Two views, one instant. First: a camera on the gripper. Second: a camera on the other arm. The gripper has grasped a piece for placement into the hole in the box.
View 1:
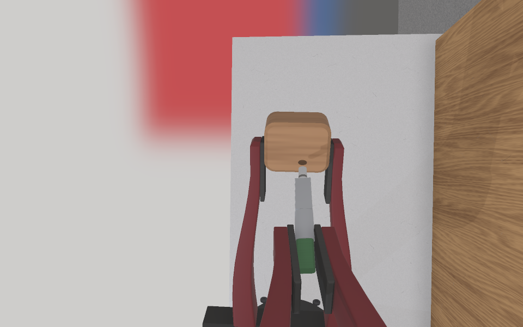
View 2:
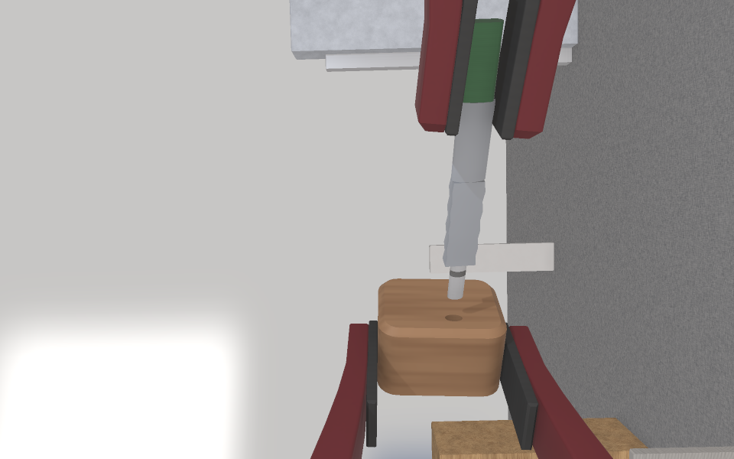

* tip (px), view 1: (302, 168)
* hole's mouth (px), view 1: (302, 162)
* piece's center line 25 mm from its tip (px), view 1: (303, 200)
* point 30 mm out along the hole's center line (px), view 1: (304, 191)
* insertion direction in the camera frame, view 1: [0.07, -0.40, 0.92]
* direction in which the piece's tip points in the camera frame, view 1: [0.07, -0.52, 0.85]
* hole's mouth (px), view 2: (453, 317)
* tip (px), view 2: (455, 296)
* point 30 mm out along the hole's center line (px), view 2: (463, 205)
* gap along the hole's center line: 6.3 mm
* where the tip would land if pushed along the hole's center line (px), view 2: (453, 318)
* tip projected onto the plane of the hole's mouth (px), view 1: (302, 162)

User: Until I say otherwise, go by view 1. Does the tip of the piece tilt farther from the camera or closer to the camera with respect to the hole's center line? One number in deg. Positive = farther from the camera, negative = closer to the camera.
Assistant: -8.1

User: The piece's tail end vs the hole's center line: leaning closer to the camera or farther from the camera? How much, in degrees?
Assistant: 8.1° farther

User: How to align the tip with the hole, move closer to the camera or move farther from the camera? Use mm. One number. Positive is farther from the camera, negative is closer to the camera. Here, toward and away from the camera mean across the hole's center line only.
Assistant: -0.1

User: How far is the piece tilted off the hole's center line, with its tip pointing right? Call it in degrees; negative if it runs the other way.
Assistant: 1.1

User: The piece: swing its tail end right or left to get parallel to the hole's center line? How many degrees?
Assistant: 1.1° right

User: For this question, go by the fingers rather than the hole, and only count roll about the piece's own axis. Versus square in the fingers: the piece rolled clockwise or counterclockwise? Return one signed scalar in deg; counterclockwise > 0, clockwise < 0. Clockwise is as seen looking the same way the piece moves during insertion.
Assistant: 6.8

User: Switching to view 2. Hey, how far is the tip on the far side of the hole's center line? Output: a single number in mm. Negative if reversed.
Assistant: -0.2
